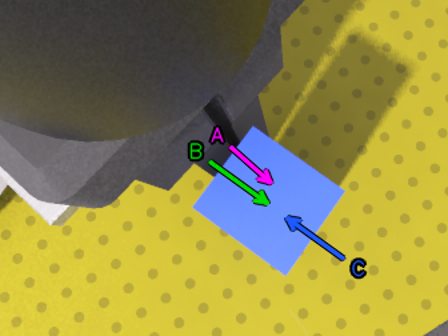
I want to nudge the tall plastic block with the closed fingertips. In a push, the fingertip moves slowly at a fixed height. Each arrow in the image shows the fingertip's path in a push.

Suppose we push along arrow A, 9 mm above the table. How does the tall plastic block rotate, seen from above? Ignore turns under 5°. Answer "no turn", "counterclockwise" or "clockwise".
clockwise
